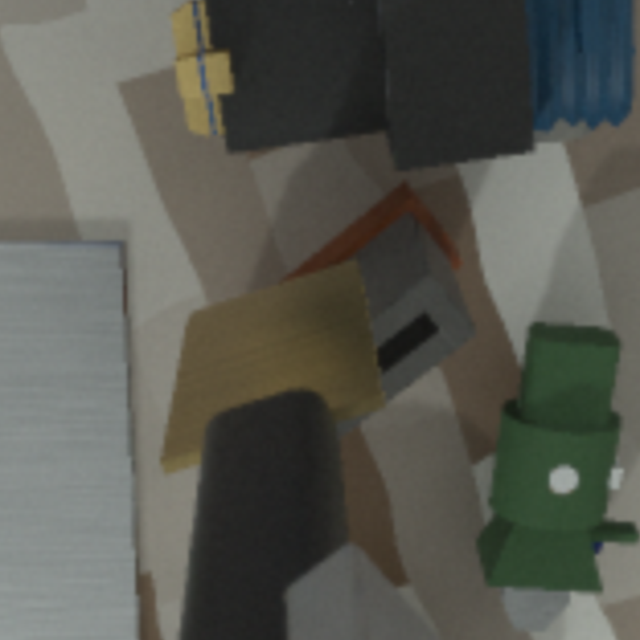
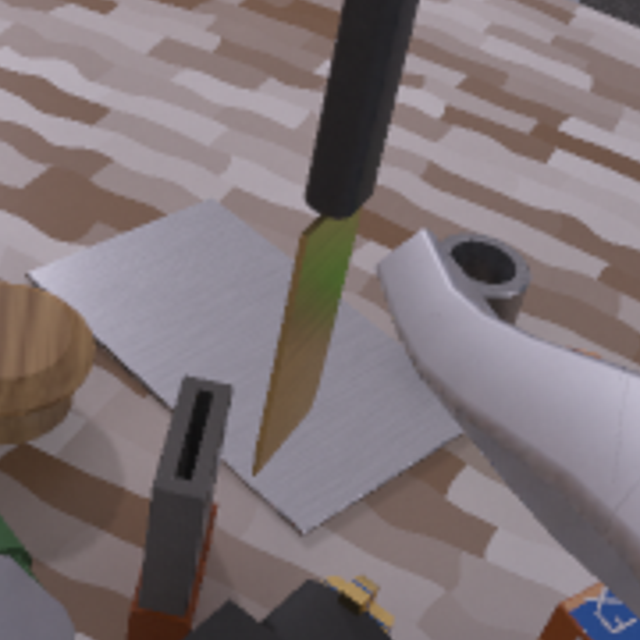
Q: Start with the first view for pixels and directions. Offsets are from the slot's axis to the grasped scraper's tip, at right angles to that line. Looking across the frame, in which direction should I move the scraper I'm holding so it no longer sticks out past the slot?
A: To the right.
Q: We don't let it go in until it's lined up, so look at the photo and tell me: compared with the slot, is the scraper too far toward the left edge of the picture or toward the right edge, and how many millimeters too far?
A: Toward the left edge, 12.2 mm
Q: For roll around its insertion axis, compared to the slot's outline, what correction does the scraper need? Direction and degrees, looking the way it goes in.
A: Counterclockwise 22°
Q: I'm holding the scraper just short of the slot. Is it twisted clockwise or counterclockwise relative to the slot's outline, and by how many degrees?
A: Clockwise, 22 degrees.
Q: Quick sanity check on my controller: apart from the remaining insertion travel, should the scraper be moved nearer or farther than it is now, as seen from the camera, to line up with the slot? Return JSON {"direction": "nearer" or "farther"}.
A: {"direction": "farther"}
